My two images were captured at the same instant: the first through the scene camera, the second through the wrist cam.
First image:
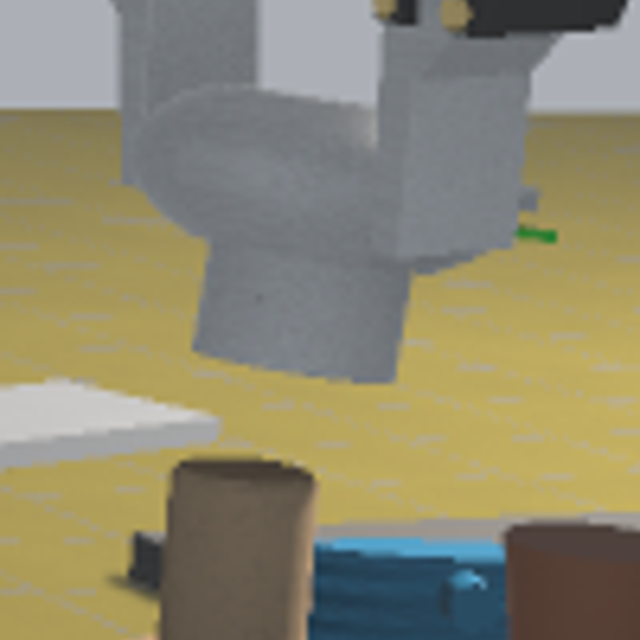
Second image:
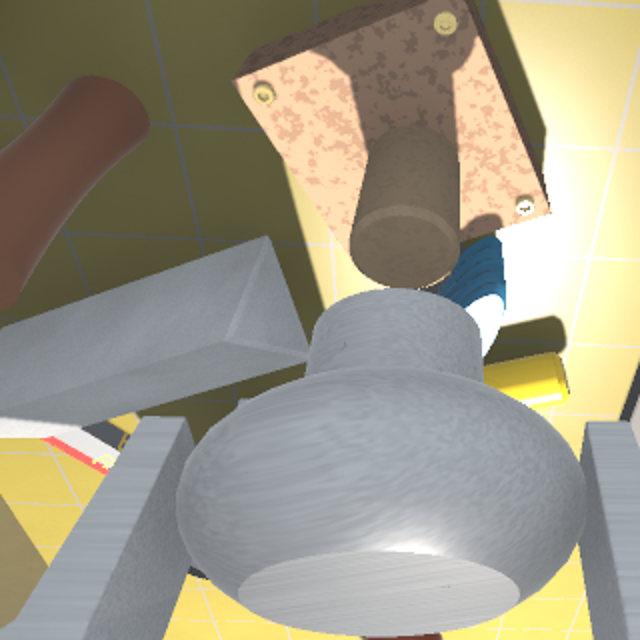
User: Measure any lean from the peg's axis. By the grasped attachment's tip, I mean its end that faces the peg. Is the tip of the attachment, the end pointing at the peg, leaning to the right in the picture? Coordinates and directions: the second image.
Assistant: No

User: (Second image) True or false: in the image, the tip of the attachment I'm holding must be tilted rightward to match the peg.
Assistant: True

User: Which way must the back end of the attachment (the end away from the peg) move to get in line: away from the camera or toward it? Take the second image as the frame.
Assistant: Toward it

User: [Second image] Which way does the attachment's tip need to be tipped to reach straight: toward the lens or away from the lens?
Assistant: Away from the lens, by 6°.

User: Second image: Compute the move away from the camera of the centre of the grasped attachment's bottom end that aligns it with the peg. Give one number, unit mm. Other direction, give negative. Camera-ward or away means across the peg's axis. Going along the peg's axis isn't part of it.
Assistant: -6.9

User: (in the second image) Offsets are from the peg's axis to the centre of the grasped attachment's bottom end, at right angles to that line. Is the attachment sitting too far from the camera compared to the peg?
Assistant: Yes
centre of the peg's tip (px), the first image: (245,469)
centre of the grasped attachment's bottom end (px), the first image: (292,366)
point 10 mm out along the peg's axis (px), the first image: (250,402)
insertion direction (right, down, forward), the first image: [-0.06, 0.98, 0.17]
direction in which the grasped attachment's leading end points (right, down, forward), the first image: [-0.15, 0.98, 0.10]
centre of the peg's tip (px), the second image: (403,254)
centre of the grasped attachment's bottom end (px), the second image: (397,339)
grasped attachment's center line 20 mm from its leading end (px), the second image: (390,451)
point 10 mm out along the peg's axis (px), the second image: (399,291)
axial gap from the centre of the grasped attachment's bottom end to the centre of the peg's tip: 15.2 mm
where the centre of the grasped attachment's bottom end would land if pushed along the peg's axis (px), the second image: (404,280)
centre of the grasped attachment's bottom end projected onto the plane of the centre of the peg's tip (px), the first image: (284,467)
